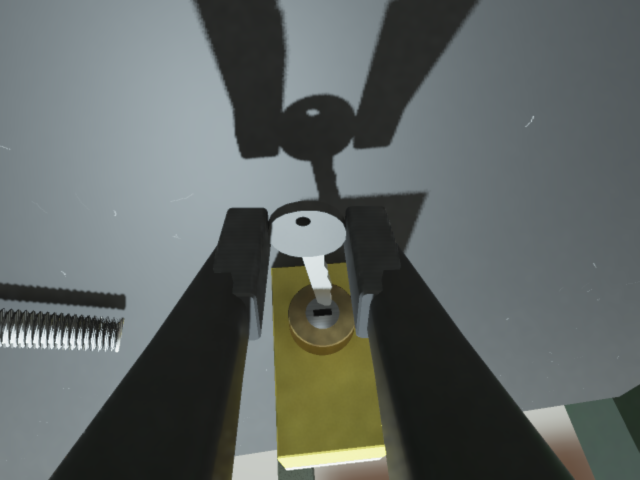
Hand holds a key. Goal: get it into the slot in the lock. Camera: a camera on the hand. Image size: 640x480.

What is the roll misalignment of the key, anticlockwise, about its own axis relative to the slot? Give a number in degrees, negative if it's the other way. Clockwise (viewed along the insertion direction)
-4

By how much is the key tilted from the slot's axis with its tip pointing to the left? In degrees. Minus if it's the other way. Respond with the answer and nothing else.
-9

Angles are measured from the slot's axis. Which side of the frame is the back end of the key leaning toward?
Left

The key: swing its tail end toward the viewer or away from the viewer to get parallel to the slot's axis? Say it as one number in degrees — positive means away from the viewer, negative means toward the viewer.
-1

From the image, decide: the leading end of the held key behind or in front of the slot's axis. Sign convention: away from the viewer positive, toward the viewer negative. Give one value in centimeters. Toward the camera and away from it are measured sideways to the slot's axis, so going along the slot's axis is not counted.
+0.21

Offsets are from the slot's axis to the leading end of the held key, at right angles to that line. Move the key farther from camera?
No

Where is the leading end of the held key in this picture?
(327, 302)

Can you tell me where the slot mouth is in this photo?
(322, 312)

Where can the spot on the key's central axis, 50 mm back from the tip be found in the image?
(303, 216)

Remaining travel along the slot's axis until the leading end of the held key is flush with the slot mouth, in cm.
0.46 cm

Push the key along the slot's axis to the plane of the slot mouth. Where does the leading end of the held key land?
(327, 307)

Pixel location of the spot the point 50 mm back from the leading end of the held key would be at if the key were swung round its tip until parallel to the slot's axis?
(334, 219)

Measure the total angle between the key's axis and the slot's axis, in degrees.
9°
